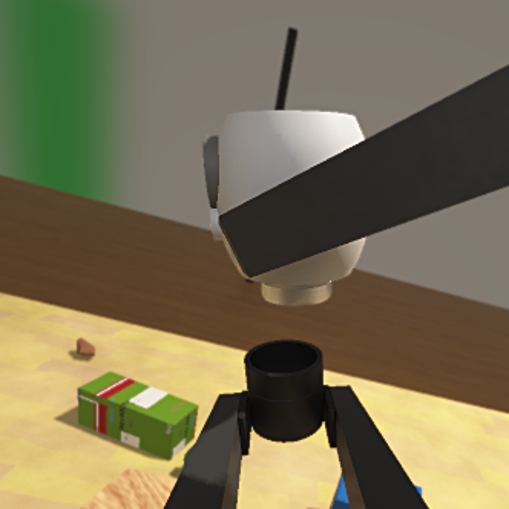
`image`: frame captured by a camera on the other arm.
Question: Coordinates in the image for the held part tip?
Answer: (297, 295)
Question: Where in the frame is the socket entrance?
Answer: (283, 356)
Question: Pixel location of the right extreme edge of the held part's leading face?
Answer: (329, 294)
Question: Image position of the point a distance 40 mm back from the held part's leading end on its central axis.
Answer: (291, 130)
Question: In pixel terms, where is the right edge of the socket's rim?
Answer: (317, 355)
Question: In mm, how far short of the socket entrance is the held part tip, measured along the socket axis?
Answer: 19.5 mm
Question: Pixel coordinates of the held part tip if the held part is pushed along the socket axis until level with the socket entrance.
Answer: (299, 357)
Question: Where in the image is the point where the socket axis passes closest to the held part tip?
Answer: (279, 294)
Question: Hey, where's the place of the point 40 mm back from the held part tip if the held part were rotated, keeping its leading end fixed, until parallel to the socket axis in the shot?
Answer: (290, 130)
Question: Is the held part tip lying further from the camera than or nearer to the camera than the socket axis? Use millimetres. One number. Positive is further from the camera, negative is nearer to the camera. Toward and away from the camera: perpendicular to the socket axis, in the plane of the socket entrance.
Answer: -1.0
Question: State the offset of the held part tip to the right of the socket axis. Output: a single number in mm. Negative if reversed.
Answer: 4.8
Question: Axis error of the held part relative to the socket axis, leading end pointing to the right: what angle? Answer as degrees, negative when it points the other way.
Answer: -1
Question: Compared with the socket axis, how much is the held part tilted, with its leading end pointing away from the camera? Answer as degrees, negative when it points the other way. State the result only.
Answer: -3
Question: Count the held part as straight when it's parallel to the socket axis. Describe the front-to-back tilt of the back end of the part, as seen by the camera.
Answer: Leaning away from the camera
